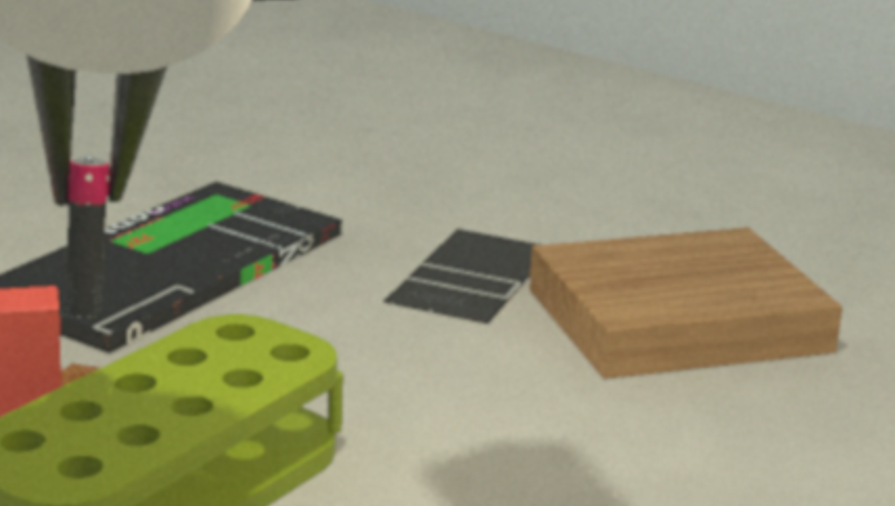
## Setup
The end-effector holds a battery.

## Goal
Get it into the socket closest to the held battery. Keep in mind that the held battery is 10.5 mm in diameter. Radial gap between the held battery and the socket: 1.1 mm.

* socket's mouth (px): [81, 411]
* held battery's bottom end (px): [82, 312]
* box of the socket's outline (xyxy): [59, 400, 103, 421]
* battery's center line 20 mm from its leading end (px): [85, 244]
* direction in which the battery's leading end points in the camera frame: [-0.09, 0.97, 0.22]
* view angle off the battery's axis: 74 deg
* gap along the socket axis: 34 mm
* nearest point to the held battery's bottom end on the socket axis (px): [77, 307]
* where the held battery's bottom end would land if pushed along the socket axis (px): [86, 416]
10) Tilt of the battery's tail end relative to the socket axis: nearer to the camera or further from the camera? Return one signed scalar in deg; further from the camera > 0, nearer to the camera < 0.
9
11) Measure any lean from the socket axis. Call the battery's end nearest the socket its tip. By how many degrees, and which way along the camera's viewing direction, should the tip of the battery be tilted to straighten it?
9° away from the camera
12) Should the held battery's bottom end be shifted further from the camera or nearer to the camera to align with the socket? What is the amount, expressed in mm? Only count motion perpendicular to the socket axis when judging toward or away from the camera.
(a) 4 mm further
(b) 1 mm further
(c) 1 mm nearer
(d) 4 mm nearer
a
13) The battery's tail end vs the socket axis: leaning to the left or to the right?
right
